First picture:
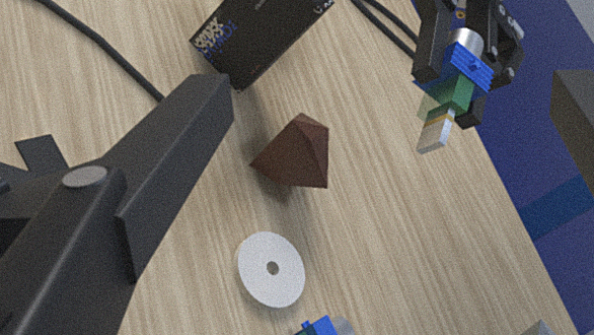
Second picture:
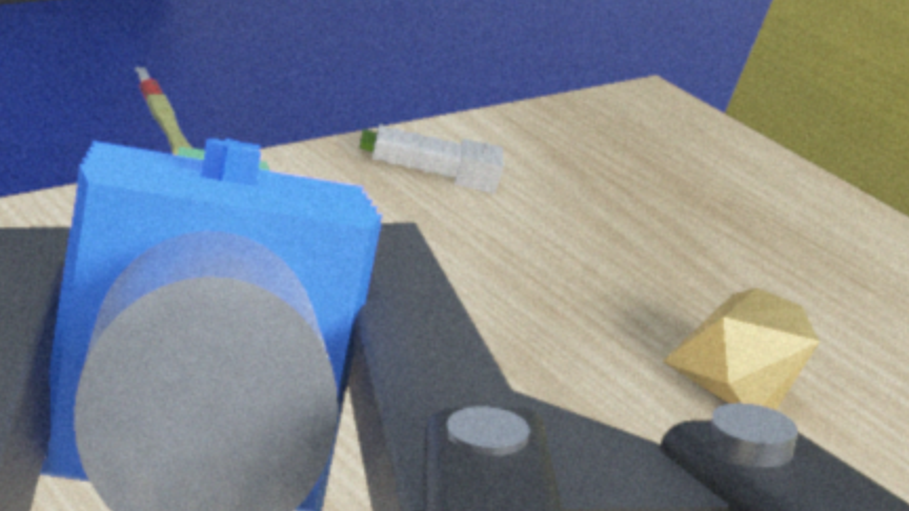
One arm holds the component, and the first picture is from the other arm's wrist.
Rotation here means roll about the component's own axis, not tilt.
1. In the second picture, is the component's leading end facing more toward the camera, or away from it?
Away
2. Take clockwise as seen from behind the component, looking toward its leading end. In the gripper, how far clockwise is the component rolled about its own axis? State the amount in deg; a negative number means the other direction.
10.4
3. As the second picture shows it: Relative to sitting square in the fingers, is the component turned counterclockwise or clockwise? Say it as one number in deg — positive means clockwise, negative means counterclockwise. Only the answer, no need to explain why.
10.4
